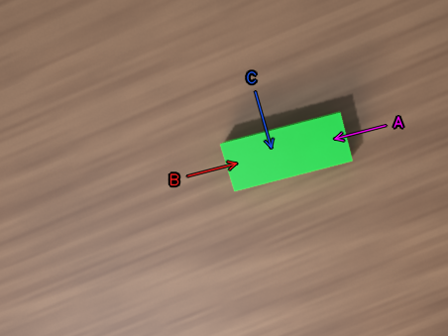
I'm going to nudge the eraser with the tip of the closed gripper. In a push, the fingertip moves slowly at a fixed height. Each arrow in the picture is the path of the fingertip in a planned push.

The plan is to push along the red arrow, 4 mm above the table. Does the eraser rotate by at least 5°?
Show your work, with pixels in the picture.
The push goes from [187, 176] to [236, 163].
In the picture, it goes mostly right.
The center of mass is at [287, 151].
The push's line passes through the center of mass.
Pushing right, through the center of mass, slides it with almost no turn.
Answer: No
